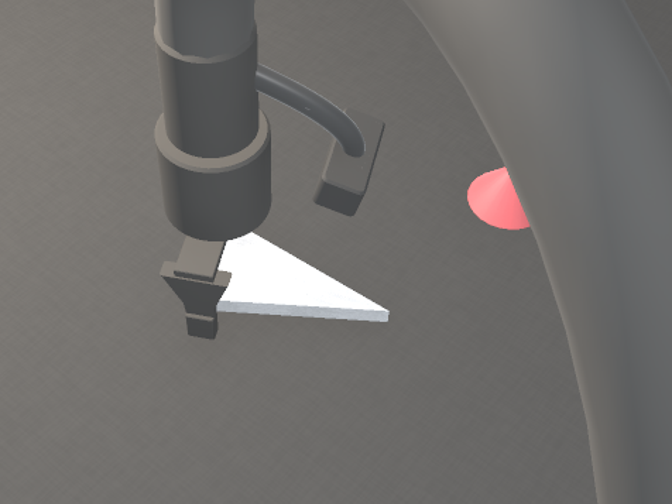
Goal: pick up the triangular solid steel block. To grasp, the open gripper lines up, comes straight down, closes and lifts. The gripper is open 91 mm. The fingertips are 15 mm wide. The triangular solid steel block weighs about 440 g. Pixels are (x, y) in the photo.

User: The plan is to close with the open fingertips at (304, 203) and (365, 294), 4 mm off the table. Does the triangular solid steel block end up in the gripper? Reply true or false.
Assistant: false
